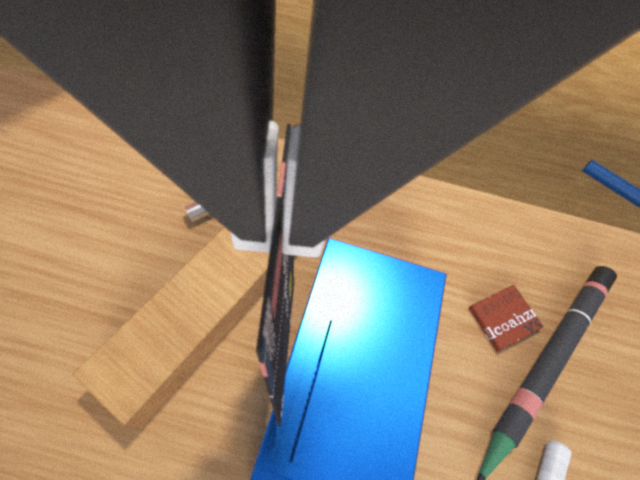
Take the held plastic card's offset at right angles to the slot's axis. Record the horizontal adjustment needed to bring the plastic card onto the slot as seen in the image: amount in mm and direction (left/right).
10.3 mm right

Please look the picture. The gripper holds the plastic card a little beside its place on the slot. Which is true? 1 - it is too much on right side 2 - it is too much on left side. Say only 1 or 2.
2

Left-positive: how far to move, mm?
-10.3 mm

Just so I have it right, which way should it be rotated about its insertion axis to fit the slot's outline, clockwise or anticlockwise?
Clockwise

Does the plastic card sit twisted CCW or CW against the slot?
It sits twisted 13.1° CCW.

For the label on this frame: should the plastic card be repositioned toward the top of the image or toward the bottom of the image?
Bottom

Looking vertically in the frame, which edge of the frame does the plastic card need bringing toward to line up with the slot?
The bottom edge

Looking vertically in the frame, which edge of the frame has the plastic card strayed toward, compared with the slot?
The top edge

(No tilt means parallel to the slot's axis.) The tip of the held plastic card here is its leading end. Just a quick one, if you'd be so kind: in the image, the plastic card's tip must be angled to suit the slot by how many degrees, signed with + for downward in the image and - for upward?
-5.5°

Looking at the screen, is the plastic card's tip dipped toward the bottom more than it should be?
Yes

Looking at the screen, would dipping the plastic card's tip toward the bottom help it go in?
No

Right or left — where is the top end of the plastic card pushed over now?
It is pushed over to the left.

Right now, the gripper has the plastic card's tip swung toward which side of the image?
Right

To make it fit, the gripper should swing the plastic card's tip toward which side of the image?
Left
